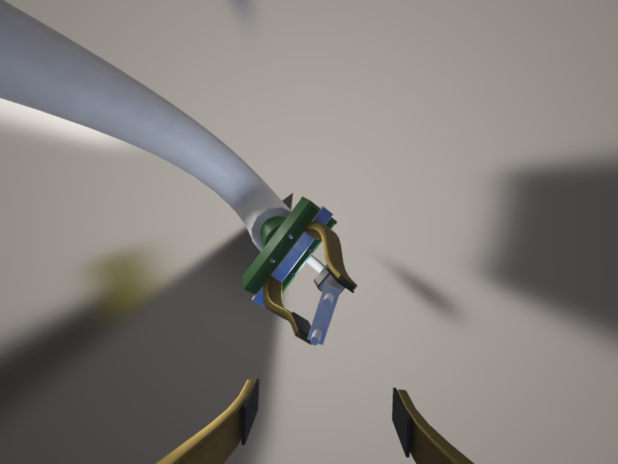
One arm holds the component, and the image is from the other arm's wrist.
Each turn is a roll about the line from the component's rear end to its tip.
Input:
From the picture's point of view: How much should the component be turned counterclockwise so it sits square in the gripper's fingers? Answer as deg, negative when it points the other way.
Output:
-19

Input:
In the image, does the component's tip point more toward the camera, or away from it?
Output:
toward

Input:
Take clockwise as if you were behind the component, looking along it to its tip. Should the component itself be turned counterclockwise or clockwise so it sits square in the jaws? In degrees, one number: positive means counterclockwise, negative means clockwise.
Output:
19
